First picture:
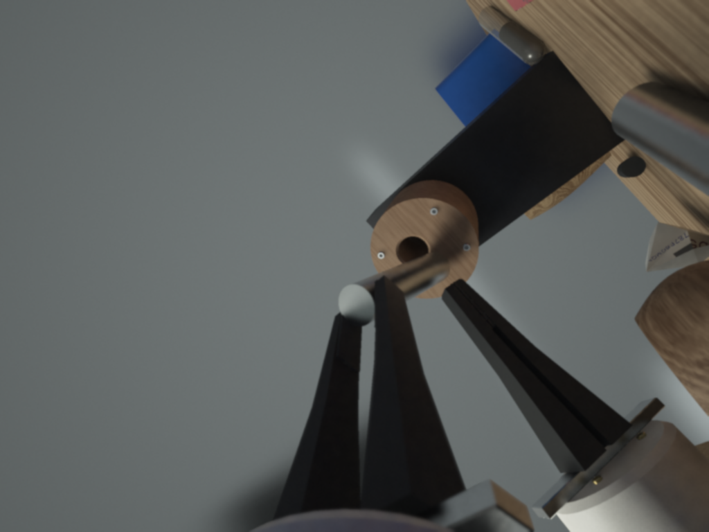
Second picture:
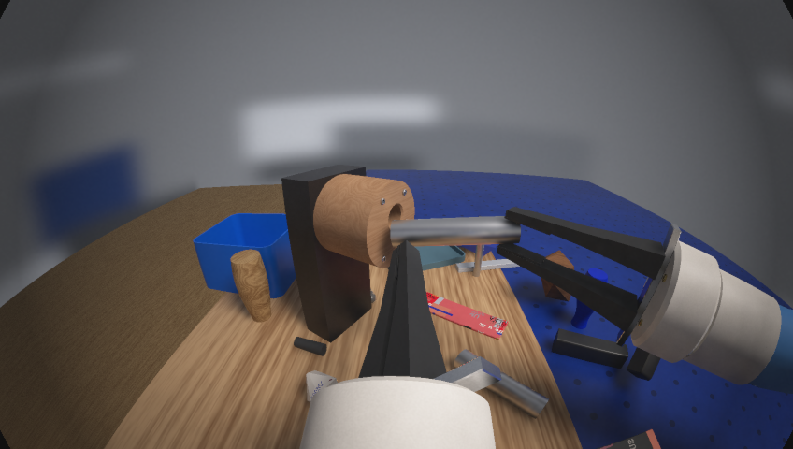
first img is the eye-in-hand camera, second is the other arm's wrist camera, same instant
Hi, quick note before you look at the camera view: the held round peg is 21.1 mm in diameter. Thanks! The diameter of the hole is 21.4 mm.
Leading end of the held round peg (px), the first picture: (435, 267)
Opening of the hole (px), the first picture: (413, 251)
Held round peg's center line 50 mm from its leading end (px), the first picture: (401, 283)
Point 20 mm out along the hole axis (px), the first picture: (408, 262)
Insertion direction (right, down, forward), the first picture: [0.26, -0.39, 0.88]
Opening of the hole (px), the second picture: (396, 217)
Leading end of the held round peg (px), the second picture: (393, 233)
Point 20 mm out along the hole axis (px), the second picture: (417, 222)
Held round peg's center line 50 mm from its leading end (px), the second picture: (457, 231)
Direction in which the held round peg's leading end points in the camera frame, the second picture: [-0.97, 0.03, 0.23]
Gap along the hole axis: 8.0 mm
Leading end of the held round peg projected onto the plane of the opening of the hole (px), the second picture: (385, 231)
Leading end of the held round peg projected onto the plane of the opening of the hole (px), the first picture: (436, 262)
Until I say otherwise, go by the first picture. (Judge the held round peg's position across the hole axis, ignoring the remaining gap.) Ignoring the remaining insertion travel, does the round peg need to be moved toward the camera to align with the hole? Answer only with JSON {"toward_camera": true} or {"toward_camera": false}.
{"toward_camera": true}
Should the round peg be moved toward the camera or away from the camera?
toward the camera
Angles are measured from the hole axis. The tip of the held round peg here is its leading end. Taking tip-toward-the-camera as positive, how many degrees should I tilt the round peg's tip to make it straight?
6 degrees
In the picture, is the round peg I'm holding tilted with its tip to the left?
No
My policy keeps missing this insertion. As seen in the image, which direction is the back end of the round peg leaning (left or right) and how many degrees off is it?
Left, 20 degrees
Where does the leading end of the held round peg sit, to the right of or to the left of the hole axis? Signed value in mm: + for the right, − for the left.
17.5
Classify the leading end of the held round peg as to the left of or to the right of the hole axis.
Right
